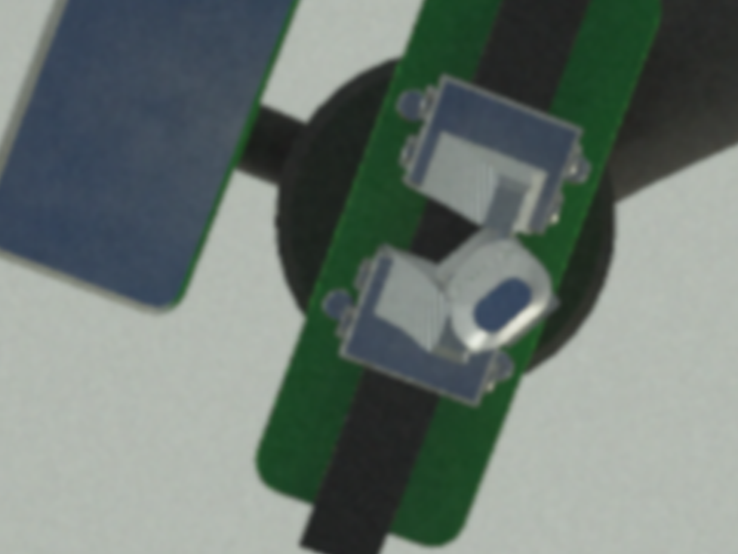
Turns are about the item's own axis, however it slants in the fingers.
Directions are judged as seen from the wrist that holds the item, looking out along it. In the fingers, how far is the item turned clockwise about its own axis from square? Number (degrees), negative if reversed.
-29
